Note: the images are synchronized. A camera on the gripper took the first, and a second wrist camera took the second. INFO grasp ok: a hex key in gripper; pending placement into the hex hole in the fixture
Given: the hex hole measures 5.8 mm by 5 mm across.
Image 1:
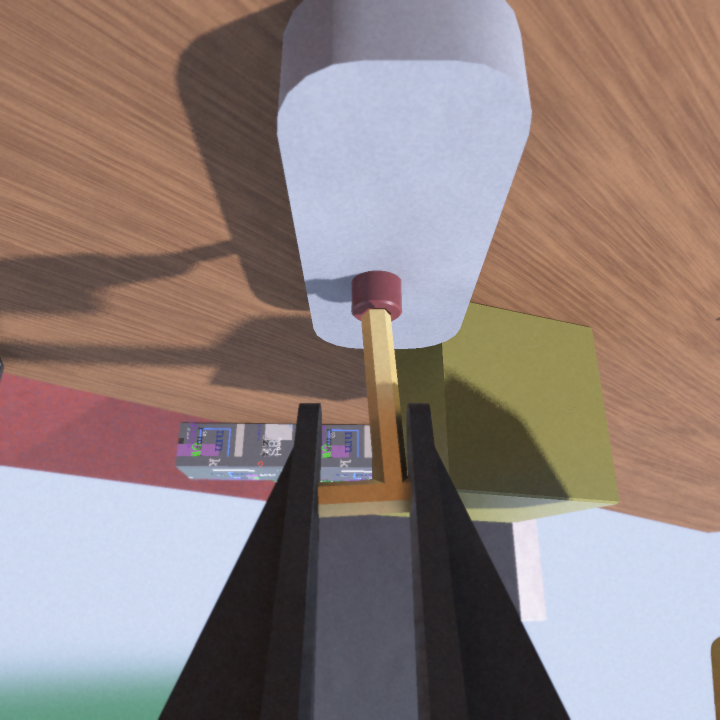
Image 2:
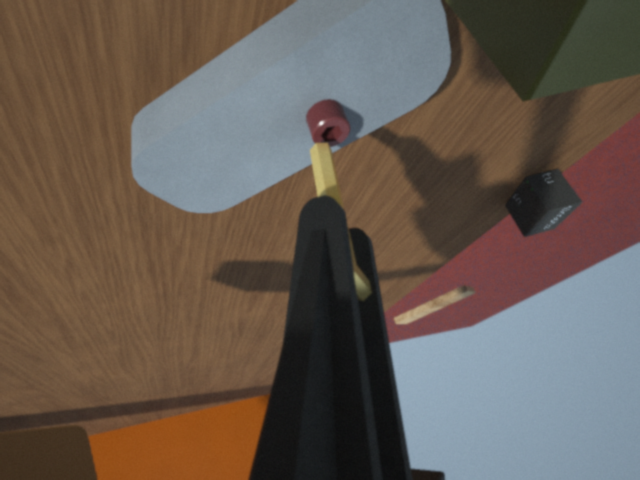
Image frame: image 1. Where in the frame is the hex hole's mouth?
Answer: (376, 313)
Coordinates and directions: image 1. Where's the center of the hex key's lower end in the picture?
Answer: (375, 314)
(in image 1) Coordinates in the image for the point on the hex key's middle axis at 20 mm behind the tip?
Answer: (385, 414)
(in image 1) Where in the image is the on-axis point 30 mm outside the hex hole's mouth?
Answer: (378, 468)
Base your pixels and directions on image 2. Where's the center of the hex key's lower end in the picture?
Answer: (320, 148)
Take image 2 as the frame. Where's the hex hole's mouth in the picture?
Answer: (331, 134)
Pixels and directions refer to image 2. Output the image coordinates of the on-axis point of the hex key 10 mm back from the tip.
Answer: (326, 180)
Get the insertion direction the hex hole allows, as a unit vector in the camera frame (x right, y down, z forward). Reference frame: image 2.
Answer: [-0.25, -0.85, 0.46]
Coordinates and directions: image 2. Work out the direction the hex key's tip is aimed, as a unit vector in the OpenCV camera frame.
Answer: [-0.14, -0.86, 0.49]
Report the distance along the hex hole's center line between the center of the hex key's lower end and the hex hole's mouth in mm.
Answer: 2.2 mm
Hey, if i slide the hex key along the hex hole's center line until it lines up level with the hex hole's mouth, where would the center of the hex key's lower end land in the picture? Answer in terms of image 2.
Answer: (318, 142)
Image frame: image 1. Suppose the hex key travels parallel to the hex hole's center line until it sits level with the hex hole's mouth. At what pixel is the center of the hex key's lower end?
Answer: (375, 304)
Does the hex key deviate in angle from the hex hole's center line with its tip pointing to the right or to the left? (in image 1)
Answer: left
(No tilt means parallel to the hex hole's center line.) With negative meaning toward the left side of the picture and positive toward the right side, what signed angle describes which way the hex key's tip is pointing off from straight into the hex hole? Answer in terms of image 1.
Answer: -4°
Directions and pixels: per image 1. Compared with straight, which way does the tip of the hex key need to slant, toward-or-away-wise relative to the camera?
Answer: Toward the camera
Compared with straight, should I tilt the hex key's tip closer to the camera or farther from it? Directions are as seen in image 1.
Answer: Closer to the camera.
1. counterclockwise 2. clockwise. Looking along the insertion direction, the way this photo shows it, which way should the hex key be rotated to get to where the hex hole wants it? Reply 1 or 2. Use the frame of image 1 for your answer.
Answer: 1
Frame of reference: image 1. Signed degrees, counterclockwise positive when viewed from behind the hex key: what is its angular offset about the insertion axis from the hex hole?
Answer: -4
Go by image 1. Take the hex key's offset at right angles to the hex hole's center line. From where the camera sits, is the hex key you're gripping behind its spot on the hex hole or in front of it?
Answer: In front
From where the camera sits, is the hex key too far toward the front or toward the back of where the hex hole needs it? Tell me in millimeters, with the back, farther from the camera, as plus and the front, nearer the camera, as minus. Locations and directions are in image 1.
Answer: -4.0 mm
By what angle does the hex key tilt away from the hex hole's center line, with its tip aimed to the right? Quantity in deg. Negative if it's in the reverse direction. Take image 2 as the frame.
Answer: +6
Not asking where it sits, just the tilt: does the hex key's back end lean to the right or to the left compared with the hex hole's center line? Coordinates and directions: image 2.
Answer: left
